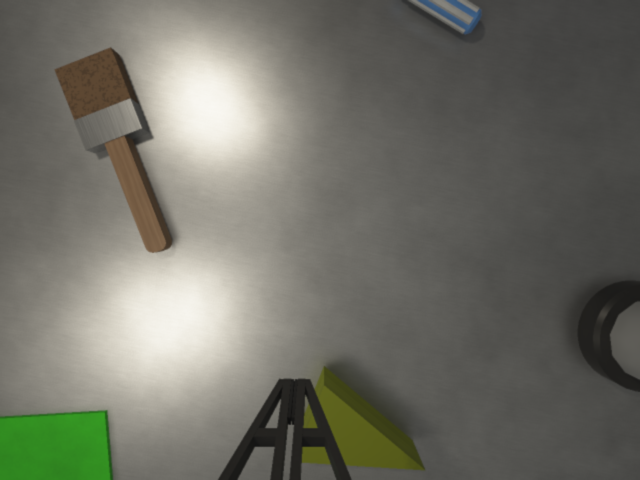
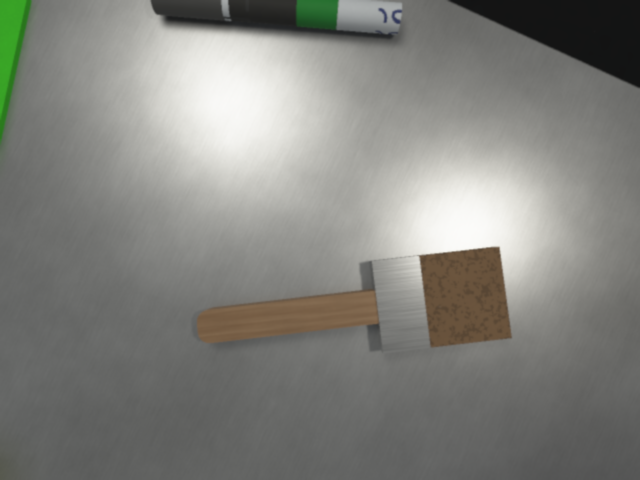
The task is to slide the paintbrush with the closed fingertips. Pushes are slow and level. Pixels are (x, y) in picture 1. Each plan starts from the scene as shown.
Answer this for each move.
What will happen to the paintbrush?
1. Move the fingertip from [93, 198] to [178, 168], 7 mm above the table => It slides, and turns counterclockwise by about 35° (seen from above).
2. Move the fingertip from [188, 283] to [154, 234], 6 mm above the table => It slides along with almost no turn.
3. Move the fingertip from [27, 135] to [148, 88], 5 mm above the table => It slides, and turns clockwise by about 40° (seen from above).
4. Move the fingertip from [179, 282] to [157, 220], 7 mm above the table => It slides along with almost no turn.
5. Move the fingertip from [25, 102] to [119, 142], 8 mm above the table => It slides along with almost no turn.
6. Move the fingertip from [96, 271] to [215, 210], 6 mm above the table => It slides, and turns counterclockwise by about 30° (seen from above).
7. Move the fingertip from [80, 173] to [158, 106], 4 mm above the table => It slides, and turns counterclockwise by about 35° (seen from above).
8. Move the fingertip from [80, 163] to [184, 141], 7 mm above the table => It slides, and turns counterclockwise by about 45° (seen from above).
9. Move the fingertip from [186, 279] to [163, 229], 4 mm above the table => It slides along with almost no turn.
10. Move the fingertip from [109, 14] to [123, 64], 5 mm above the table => It slides along with almost no turn.
